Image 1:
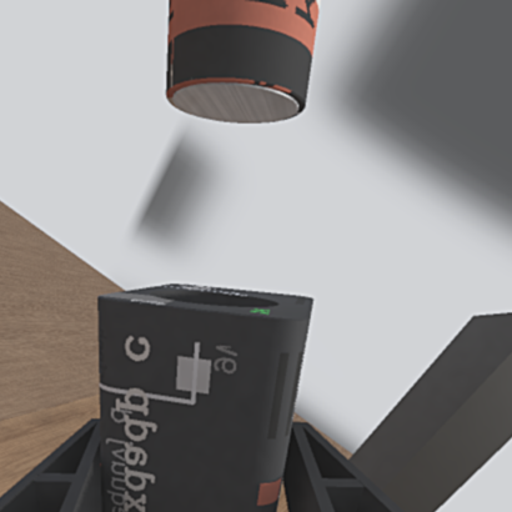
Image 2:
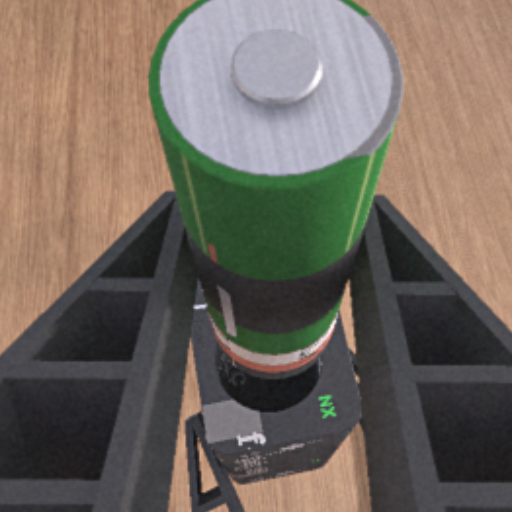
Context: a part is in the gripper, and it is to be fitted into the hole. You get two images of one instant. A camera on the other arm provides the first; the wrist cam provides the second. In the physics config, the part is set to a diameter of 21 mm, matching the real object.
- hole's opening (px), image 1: [214, 298]
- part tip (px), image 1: [235, 106]
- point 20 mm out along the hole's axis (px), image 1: [225, 165]
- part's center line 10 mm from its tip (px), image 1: [242, 19]
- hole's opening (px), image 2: [269, 357]
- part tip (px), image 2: [273, 319]
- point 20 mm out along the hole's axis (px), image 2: [268, 331]
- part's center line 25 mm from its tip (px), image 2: [273, 268]
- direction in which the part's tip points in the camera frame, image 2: [-0.03, 0.40, 0.91]
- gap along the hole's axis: 27.6 mm
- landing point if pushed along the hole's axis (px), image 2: [272, 357]
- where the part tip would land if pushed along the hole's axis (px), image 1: [218, 298]
